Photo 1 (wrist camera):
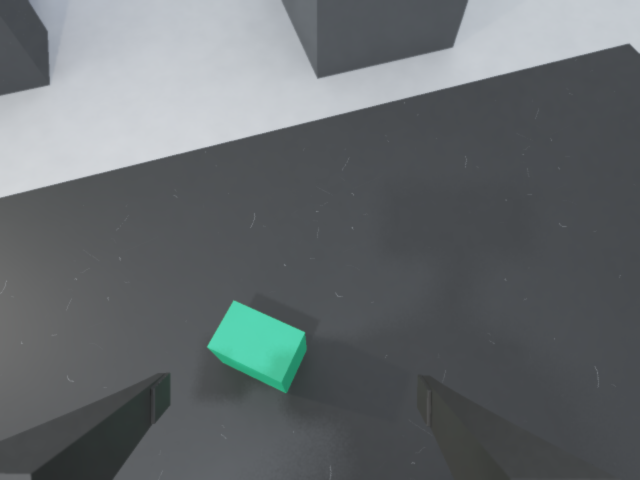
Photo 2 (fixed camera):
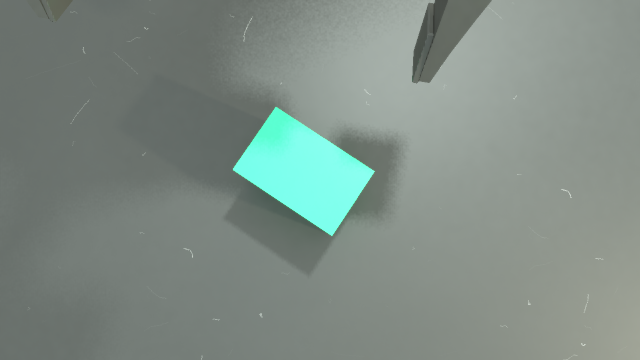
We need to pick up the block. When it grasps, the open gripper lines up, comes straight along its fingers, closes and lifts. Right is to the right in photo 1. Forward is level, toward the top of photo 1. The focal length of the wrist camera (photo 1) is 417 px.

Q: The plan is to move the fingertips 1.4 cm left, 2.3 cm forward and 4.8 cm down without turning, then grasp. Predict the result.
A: It's held firmly, and lifts cleanly.

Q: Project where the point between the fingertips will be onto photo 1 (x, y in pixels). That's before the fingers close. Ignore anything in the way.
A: (272, 355)

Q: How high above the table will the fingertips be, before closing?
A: 2.7 cm

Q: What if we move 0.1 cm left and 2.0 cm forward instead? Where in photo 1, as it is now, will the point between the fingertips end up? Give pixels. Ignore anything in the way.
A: (293, 337)

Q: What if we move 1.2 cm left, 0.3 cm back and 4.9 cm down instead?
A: (274, 411)

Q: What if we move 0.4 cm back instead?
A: (293, 401)

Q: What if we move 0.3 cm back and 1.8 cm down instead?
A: (295, 404)
